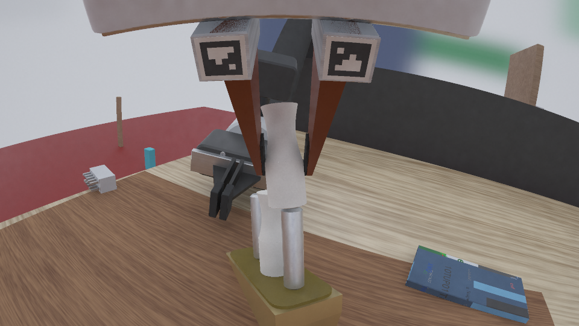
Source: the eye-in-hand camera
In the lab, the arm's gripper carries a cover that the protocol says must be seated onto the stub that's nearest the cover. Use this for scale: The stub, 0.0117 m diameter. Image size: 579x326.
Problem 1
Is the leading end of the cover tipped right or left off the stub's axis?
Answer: right
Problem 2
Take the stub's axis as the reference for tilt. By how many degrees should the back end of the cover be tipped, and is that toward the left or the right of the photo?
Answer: 3°, toward the right.
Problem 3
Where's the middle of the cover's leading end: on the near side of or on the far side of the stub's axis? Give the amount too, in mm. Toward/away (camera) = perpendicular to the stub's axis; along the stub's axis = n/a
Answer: Hard to tell from this view: probably between 4.0 mm to the near side and 7.0 mm to the far side. A closer look or another angle would help.
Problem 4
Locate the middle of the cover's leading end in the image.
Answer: (287,204)
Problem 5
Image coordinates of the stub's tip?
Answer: (291,207)
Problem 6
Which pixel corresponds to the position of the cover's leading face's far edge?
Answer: (287,201)
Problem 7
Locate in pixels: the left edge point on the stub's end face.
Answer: (283,207)
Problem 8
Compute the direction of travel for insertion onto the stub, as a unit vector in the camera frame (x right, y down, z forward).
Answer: [0.03, 1.00, 0.06]
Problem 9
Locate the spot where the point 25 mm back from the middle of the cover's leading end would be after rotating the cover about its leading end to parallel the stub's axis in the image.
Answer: (286,157)
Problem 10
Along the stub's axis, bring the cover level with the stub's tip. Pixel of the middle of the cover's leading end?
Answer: (287,207)
